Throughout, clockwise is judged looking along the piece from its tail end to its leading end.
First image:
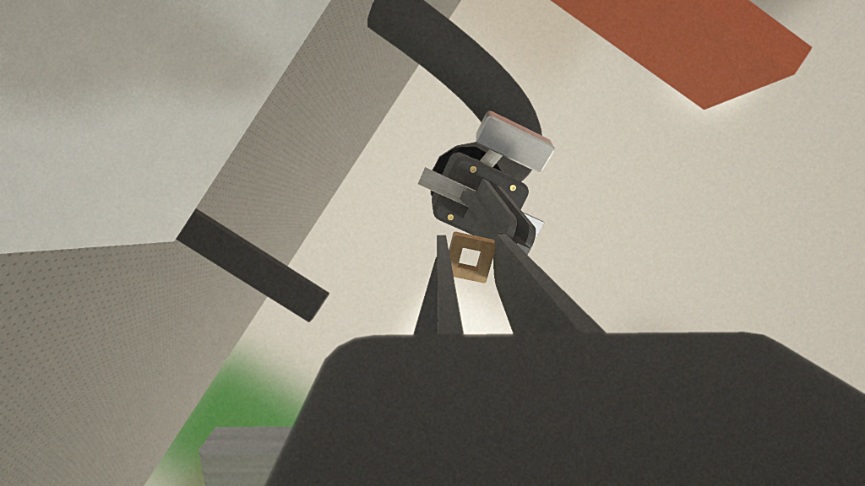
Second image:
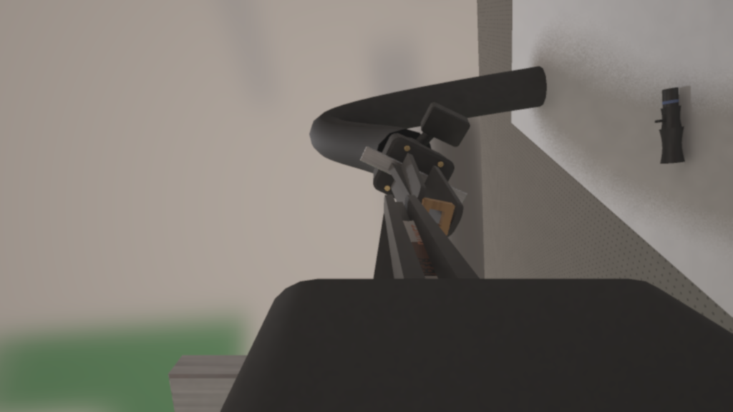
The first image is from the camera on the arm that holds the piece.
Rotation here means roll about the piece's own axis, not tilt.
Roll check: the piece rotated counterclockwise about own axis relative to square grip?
No
